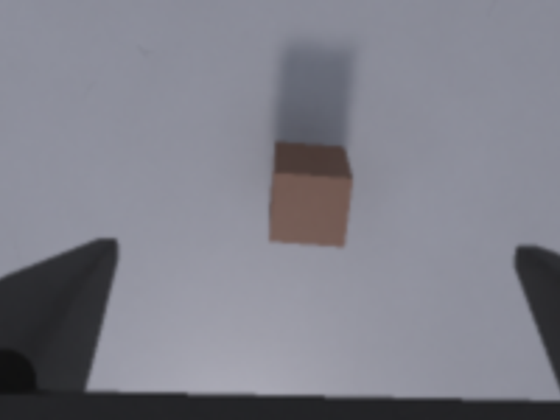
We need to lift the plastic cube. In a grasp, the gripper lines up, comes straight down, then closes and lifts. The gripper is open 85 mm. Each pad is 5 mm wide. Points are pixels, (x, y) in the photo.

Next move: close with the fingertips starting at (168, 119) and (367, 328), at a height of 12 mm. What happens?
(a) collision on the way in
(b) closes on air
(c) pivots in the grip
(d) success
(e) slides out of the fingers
e
